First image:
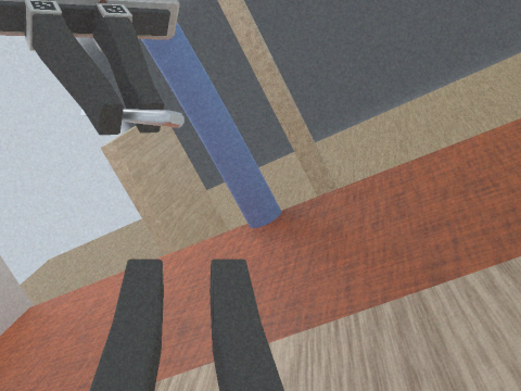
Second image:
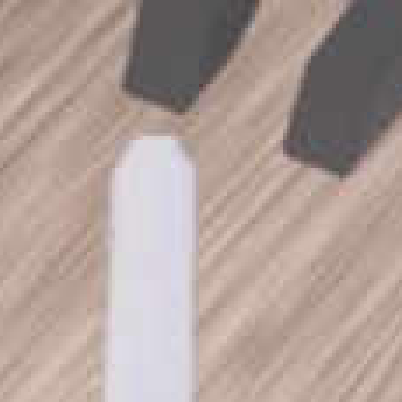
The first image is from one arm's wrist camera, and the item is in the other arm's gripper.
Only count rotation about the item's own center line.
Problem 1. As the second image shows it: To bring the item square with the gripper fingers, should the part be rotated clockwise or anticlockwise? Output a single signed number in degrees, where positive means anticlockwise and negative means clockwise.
-13
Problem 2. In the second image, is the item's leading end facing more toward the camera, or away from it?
Away
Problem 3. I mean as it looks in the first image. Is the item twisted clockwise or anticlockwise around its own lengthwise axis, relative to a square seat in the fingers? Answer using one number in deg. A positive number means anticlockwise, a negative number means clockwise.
-13
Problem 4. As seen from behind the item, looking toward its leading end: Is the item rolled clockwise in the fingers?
No
